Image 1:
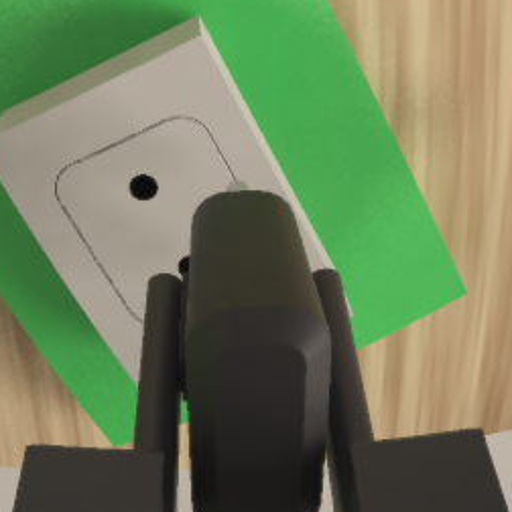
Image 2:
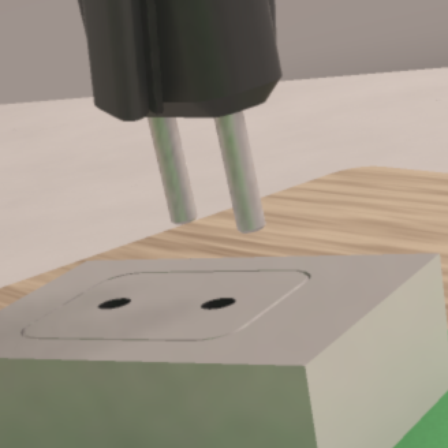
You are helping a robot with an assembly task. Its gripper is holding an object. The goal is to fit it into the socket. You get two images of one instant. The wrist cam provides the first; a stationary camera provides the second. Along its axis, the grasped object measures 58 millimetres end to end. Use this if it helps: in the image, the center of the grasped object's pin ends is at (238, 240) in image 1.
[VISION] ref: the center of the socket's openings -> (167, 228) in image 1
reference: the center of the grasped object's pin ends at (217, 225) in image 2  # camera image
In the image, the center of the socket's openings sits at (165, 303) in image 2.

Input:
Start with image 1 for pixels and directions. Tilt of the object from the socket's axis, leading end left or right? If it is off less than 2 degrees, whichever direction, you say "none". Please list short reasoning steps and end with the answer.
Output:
Leading end at (238, 240)
50 mm back along its center line: (255, 409)
If it were straight, that would be at (266, 420)
The difference has a component of 11.2 px left
At about 8.64 px/mm, that's 11.2 / 8.64 = 1.3 mm
Its tail end leans asin(1.3 / 50) = 1° that way, so its leading end points right
=> none
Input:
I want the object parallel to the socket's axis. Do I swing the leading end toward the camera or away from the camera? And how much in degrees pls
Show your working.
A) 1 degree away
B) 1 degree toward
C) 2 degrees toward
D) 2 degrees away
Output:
If it were straight, the object would be seen about 27° from end-on
It's seen about 25° from end-on
Its tail end leans 27 - 25 = 2° toward the camera, so its leading end points away from the camera
=> C
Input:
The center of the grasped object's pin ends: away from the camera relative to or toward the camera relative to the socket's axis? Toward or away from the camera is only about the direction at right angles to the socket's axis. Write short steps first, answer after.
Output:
Image 1: leading end at (238, 240), socket at (167, 228)
Image 2: leading end at (217, 225), socket at (165, 303)
Let g be the gap along the axis, d the offset away from image 1's camera, and s the offset to the right in image 1
s ≈ 12.6 mm
In image 1 it looks 1.6 mm out along the axis: 0.44 g + 0.9 d - 0.09 s = 1.6
In image 2 it looks 10.2 mm out along the axis: 0.96 g - 0.24 d + 0.14 s = 10.2
Solving: g = 8.5 mm, d = -1.1 mm
=> toward
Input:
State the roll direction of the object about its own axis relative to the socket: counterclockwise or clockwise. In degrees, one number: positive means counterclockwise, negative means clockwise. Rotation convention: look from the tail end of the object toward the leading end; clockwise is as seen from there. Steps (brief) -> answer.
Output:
Across its leading end, its midline runs from (226, 240) to (250, 239)
Matched to the socket, that would run from (227, 244) to (249, 235)
So it's rolled about 26° clockwise
=> -26
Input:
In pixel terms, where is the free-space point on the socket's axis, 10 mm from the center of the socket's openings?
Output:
(166, 252)
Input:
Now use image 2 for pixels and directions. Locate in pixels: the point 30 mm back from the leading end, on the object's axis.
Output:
(174, 26)
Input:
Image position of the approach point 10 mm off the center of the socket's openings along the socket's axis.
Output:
(152, 240)
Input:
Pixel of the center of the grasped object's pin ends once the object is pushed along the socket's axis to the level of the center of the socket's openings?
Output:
(226, 278)
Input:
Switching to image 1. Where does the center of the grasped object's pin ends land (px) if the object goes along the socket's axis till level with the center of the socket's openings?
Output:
(235, 220)
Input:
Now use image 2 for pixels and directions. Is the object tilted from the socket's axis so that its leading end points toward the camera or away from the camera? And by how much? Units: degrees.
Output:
toward, 1 degree
